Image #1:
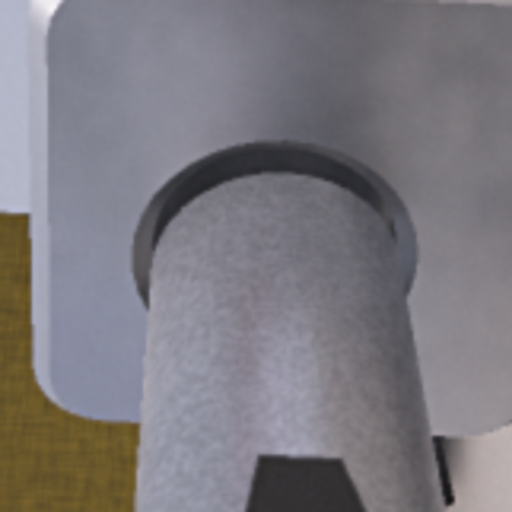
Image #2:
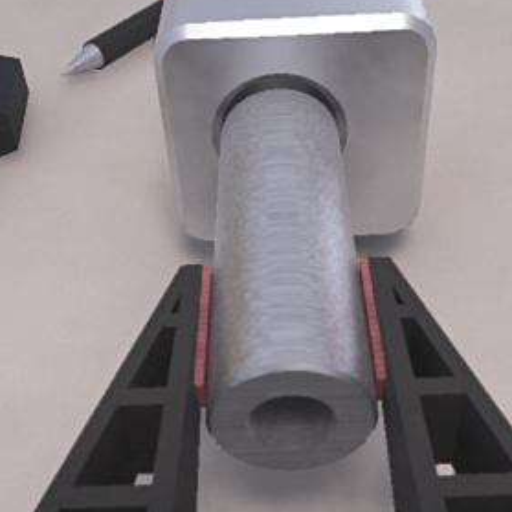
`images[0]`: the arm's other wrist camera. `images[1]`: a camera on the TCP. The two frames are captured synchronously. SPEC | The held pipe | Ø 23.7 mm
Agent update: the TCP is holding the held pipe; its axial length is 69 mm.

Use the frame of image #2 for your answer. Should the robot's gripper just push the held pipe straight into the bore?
Yes. It's lined up and straight, so guide it straight in.
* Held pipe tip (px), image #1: (275, 277)
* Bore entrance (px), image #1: (274, 262)
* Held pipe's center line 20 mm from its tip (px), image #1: (283, 424)
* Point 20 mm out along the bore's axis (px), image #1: (282, 404)
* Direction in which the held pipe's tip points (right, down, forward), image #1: [0.00, -0.55, 0.84]
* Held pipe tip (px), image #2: (279, 141)
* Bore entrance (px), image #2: (279, 134)
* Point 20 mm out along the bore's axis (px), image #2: (282, 194)
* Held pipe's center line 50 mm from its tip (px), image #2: (287, 320)
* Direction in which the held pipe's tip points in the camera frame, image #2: [-0.01, -0.67, 0.74]
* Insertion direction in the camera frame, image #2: [-0.01, -0.67, 0.74]
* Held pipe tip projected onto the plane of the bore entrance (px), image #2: (279, 135)
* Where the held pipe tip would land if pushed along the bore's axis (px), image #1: (275, 262)
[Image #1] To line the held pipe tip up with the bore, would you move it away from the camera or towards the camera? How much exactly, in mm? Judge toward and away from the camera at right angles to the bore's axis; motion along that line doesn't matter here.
Towards, 0.1 mm
